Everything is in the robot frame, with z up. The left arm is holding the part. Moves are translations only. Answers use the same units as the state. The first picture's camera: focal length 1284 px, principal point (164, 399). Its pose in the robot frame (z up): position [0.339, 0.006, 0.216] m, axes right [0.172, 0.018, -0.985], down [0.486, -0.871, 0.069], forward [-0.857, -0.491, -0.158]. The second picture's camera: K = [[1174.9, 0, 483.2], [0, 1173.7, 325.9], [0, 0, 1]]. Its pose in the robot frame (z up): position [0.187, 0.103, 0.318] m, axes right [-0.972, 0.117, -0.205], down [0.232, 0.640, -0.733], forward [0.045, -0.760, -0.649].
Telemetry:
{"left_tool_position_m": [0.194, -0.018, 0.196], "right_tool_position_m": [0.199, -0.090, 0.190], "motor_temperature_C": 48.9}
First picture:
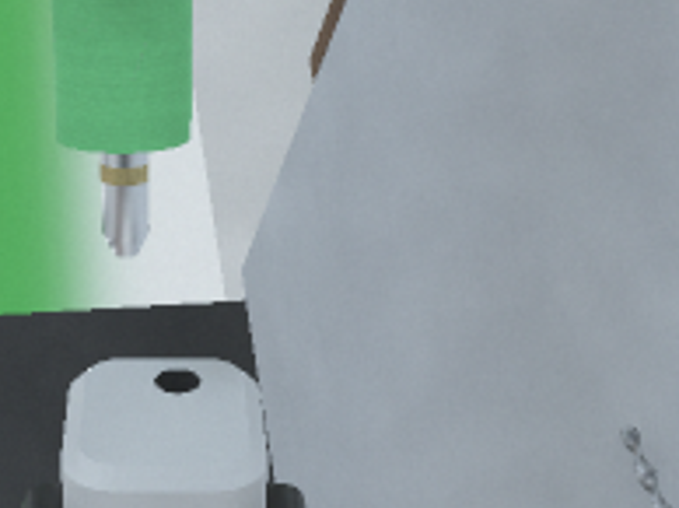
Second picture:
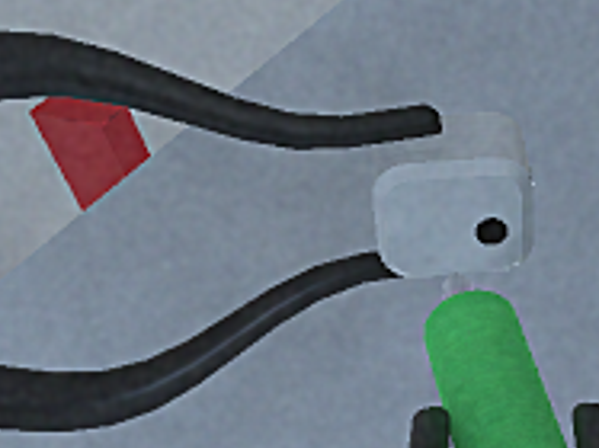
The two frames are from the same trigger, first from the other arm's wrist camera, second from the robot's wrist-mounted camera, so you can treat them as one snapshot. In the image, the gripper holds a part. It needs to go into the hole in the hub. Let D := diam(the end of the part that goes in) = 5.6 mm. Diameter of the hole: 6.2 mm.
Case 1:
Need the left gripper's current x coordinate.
0.194 m
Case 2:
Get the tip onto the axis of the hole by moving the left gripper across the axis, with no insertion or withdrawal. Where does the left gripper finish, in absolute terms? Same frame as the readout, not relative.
[0.187, -0.017, 0.188]
